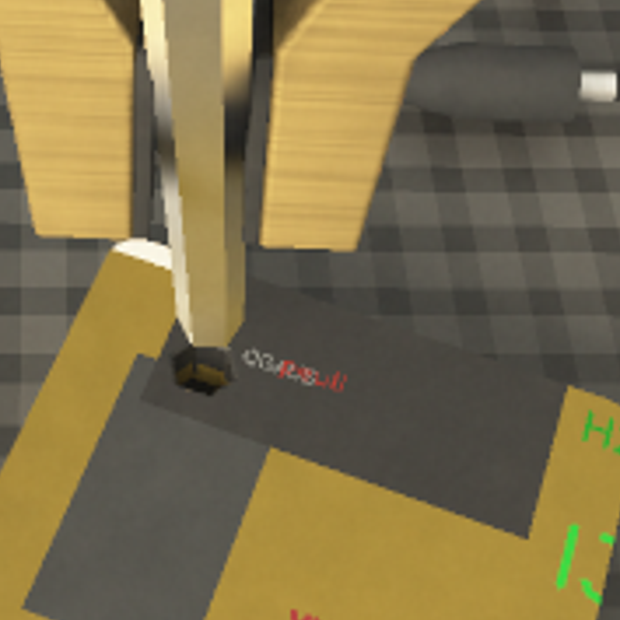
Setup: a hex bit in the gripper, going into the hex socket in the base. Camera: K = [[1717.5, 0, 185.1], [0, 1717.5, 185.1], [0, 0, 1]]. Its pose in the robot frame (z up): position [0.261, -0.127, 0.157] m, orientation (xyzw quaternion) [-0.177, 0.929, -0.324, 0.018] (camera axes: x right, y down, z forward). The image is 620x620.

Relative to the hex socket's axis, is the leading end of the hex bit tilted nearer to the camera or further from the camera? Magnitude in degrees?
19° further
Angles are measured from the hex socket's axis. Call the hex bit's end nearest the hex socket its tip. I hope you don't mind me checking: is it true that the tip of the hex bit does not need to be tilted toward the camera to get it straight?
No
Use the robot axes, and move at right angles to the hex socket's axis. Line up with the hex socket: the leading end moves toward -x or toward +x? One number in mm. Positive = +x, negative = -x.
0.1
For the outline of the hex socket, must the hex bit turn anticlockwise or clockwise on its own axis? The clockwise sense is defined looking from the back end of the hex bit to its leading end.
clockwise
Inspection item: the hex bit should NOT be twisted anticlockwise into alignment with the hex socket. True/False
True
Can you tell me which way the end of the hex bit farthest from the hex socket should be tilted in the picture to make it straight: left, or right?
Right
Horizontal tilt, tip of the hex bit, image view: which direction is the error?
Right
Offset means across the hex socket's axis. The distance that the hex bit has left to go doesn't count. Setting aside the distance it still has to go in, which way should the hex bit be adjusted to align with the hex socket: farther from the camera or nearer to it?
Farther
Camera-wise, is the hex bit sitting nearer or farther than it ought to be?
nearer
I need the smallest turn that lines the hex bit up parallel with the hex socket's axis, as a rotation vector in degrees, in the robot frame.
[20, 1, 0]
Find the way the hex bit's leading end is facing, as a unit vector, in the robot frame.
[0.01, -0.34, -0.94]
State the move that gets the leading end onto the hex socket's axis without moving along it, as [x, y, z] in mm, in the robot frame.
[0.1, -0.7, 0.0]
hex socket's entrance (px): [203, 366]
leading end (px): [210, 320]
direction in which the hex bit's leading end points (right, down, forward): [0.03, 0.32, 0.95]
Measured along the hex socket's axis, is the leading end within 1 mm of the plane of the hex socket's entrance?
no
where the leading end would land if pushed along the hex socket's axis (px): [202, 371]
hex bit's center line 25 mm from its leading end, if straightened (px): [238, 155]
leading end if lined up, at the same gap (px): [211, 314]
